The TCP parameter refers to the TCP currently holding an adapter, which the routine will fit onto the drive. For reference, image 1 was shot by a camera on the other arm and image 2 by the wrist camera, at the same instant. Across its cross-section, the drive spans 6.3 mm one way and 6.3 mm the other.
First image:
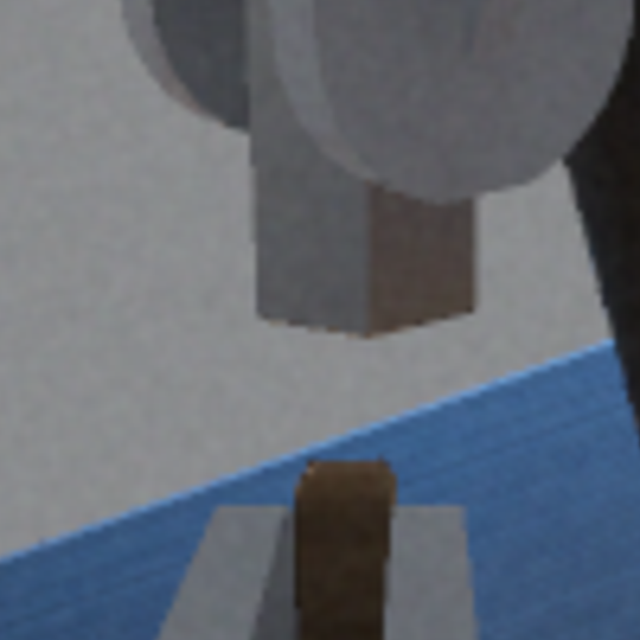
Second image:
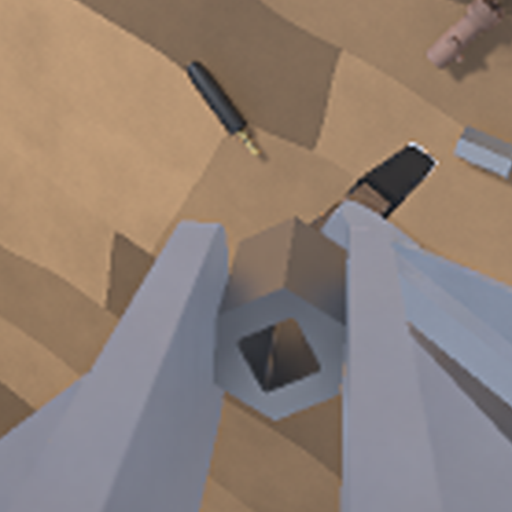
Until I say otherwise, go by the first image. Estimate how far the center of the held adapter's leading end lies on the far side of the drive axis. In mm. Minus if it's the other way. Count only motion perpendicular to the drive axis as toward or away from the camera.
-0.4
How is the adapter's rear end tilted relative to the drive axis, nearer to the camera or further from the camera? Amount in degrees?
13 deg nearer
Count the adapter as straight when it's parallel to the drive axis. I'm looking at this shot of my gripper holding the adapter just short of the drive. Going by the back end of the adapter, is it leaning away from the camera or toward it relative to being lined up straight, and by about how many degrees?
Toward the camera, 13°
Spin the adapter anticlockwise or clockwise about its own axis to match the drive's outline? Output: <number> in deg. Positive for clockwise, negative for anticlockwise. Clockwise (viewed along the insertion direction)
-26
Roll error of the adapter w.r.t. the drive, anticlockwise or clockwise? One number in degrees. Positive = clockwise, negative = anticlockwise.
26
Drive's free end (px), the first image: (346, 465)
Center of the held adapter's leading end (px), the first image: (364, 296)
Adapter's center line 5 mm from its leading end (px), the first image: (362, 220)
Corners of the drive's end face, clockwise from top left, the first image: (308, 457), (387, 457), (385, 474), (302, 474)
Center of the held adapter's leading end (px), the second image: (291, 273)
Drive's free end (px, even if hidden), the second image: (302, 262)
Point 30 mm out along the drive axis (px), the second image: (241, 315)
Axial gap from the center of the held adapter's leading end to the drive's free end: 11.0 mm
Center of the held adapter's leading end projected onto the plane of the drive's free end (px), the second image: (309, 257)
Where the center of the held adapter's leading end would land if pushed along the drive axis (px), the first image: (365, 466)
